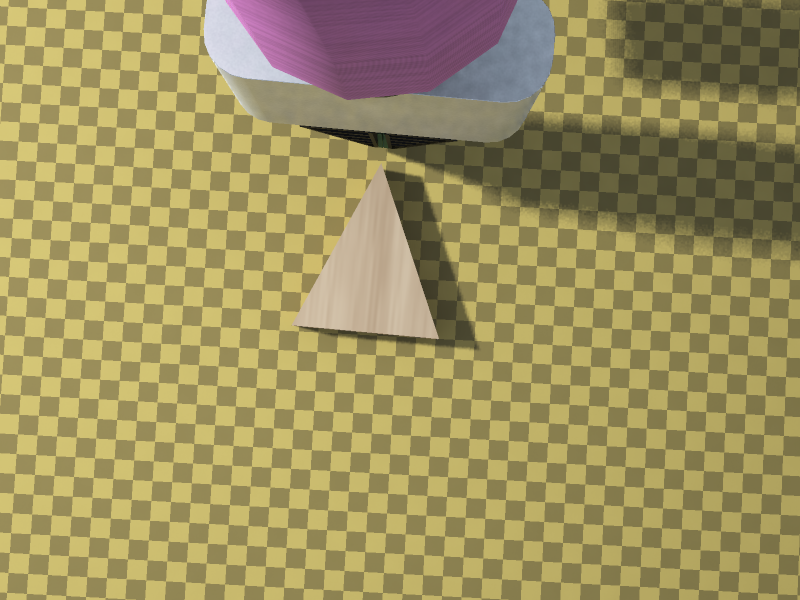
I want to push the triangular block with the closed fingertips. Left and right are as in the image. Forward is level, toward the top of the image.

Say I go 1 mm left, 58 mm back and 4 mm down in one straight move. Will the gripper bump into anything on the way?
Yes.
